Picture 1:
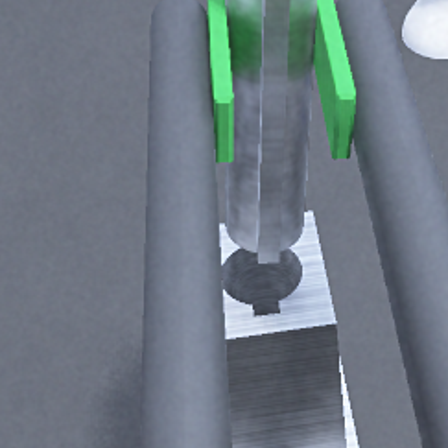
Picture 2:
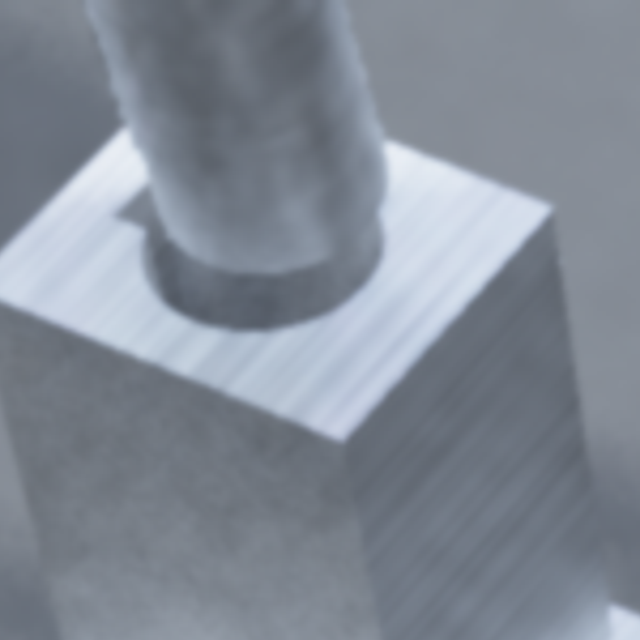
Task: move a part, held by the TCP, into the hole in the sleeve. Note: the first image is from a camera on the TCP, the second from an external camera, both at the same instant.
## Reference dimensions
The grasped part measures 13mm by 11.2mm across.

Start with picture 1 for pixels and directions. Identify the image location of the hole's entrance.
(261, 272)
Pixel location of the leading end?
(264, 224)
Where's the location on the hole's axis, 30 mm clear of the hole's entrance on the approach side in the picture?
(238, 112)
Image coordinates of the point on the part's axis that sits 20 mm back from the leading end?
(267, 115)
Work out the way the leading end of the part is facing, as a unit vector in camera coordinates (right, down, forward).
[0.00, 0.81, 0.58]
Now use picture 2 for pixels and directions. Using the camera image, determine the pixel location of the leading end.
(274, 184)
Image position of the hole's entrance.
(263, 246)
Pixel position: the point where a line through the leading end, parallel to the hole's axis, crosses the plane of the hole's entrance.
(294, 284)
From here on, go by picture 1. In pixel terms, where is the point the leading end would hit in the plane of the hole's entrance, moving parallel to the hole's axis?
(268, 256)
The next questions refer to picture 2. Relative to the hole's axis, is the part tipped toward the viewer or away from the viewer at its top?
Toward
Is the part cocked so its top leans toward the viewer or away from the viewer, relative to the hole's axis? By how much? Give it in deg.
Toward, 5 degrees
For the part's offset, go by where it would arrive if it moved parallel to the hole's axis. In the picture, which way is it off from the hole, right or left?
right
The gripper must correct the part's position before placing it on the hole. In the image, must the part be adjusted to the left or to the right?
To the left
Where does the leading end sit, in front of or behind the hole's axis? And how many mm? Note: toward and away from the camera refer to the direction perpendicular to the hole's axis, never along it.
In front, 3.0 mm
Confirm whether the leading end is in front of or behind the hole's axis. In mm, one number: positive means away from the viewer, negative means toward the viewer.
-3.0
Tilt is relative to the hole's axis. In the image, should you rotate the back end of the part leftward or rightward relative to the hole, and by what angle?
Rightward, 5°
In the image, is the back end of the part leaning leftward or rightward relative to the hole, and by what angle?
Leftward, 5°
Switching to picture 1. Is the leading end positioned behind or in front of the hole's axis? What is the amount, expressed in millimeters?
Behind, 2.9 mm
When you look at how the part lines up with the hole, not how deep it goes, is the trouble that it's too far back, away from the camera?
Yes
